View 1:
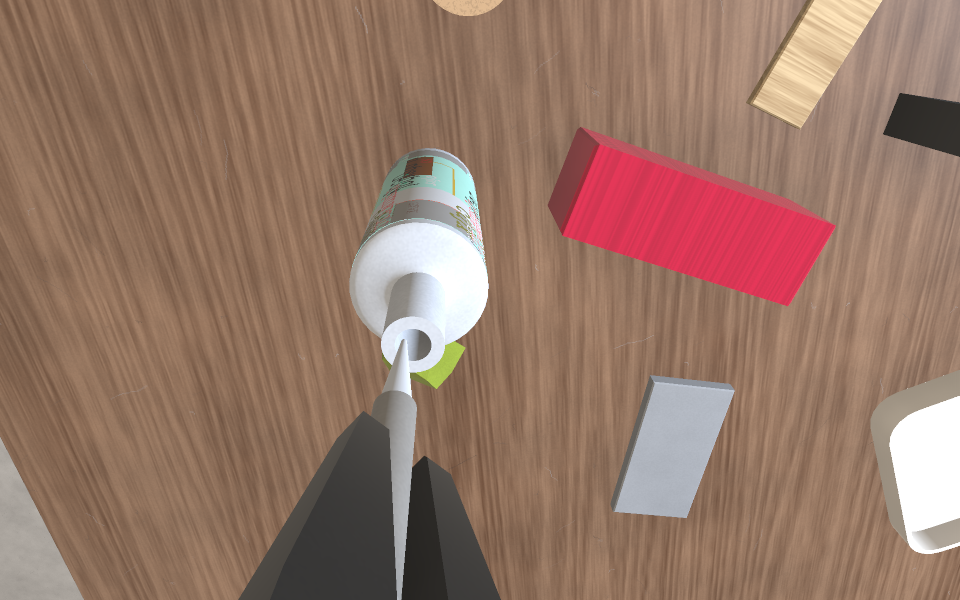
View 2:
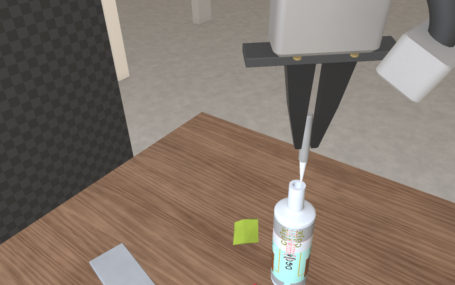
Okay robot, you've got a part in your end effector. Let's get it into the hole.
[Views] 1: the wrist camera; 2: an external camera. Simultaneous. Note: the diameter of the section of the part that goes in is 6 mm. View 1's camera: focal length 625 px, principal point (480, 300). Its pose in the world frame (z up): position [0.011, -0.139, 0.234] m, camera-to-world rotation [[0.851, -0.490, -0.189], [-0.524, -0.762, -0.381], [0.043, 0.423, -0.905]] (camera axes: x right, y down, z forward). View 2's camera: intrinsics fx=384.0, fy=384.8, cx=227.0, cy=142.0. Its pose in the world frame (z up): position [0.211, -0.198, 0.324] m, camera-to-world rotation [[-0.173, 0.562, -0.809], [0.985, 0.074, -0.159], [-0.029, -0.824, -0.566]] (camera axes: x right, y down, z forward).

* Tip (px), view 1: (404, 341)
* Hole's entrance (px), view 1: (413, 345)
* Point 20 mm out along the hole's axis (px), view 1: (407, 398)
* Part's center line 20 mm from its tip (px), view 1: (396, 395)
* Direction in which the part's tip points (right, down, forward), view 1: [-0.04, -0.42, 0.90]
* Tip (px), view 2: (300, 183)
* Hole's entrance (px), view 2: (297, 185)
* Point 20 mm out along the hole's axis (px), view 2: (299, 165)
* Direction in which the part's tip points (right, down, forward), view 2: [0.03, 0.82, 0.57]
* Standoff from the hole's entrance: 2 mm
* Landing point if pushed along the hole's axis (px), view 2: (300, 185)
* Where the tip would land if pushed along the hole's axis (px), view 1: (404, 336)

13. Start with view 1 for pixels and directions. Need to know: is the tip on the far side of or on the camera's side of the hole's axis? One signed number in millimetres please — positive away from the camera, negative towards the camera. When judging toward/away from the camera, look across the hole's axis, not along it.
-2

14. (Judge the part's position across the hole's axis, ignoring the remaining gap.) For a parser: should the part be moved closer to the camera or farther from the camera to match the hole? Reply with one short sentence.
It should be moved farther from the camera.
